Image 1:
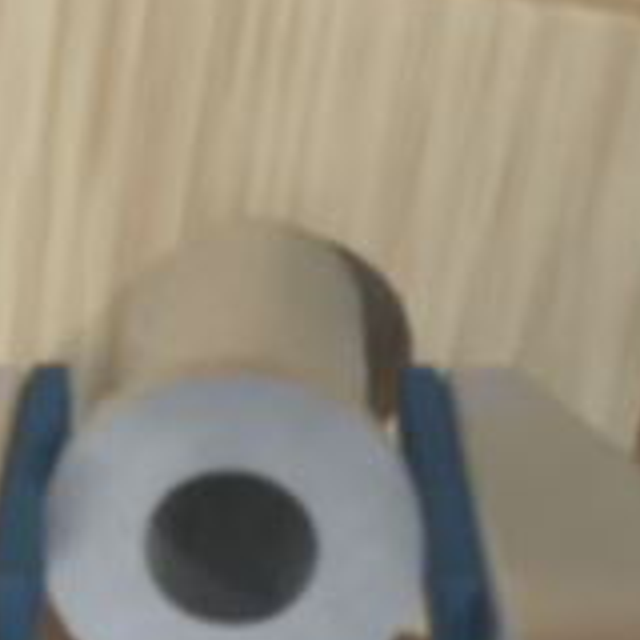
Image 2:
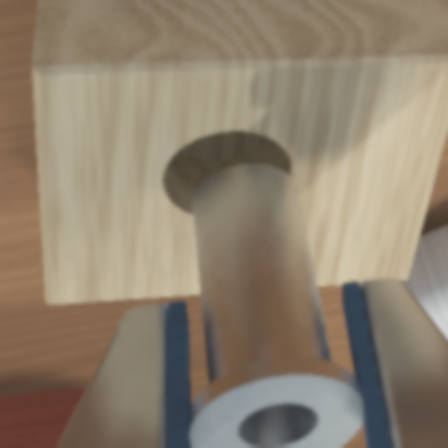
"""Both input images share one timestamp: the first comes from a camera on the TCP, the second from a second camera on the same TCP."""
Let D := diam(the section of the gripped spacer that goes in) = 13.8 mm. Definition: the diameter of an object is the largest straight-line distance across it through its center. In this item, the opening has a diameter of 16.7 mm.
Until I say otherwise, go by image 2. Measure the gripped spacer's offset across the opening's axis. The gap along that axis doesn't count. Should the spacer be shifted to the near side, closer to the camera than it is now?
Yes
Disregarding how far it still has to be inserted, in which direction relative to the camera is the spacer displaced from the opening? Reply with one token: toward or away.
away
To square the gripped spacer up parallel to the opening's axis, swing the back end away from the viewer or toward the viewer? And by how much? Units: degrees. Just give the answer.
0 degrees
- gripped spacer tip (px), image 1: (253, 318)
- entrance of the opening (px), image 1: (284, 353)
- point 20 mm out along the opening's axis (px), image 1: (276, 496)
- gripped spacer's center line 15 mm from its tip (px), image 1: (243, 419)
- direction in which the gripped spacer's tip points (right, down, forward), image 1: [0.05, -0.32, 0.95]
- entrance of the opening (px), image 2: (227, 176)
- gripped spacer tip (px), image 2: (245, 200)
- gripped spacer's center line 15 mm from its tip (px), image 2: (260, 302)
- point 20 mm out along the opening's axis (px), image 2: (245, 314)
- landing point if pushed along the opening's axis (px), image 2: (244, 190)
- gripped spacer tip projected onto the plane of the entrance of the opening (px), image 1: (254, 308)
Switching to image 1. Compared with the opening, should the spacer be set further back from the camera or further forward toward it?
Further back
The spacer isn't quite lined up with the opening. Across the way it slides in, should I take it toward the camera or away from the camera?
away
